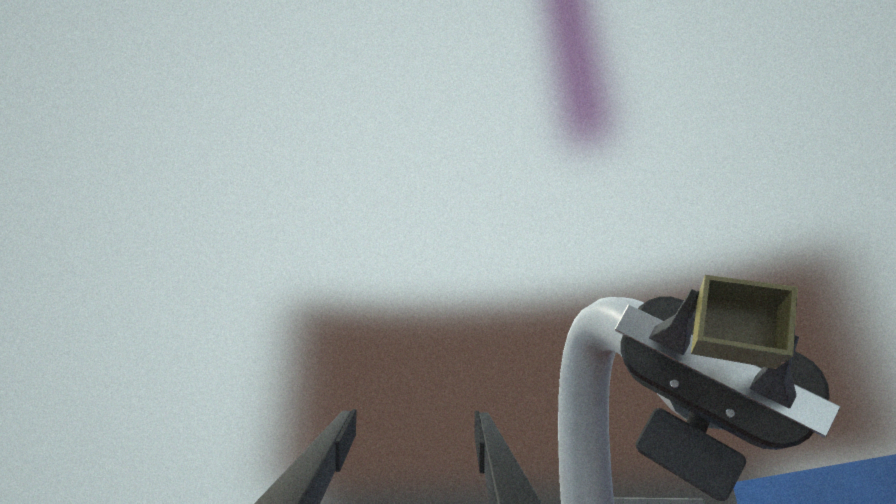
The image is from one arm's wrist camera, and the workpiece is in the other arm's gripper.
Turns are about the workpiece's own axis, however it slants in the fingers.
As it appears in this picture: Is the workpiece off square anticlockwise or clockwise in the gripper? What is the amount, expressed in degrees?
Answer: anticlockwise, 18.8 deg
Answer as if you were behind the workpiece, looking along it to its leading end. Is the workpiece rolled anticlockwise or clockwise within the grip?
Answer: clockwise
